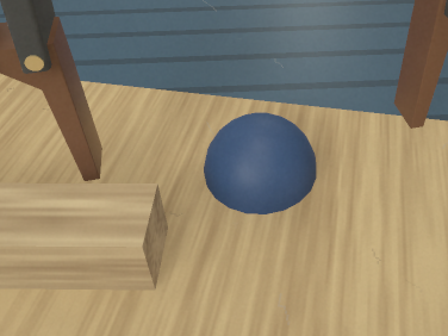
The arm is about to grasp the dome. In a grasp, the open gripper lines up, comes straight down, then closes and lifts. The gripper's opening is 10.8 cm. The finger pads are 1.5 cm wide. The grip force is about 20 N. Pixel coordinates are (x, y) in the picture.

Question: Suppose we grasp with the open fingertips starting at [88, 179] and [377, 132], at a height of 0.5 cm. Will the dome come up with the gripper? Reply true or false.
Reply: true
